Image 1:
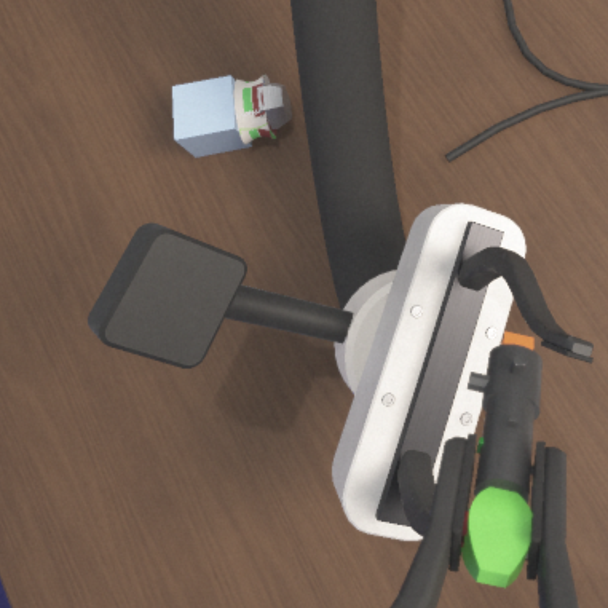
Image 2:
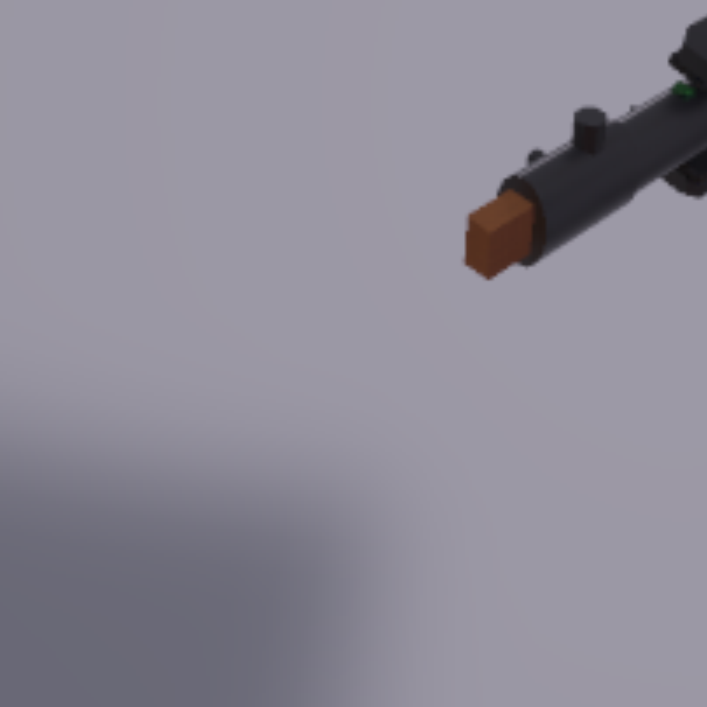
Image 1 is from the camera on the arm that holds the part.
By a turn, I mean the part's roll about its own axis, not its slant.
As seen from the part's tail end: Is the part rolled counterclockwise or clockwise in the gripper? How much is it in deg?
Clockwise, 8°
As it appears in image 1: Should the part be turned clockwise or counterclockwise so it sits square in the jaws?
Counterclockwise
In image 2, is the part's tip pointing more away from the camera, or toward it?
Toward
